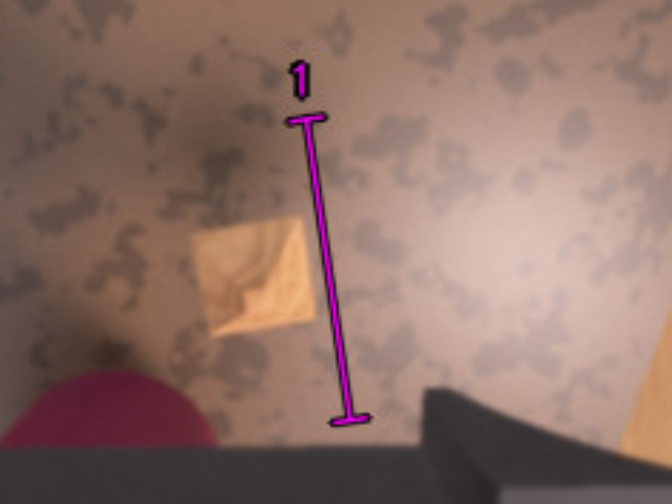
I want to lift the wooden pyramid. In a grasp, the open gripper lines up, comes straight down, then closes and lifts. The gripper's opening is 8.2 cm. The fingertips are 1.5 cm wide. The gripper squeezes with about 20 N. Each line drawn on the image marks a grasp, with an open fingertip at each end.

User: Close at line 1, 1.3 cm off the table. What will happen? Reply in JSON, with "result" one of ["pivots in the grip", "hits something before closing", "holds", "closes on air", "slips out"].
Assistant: {"result": "closes on air"}
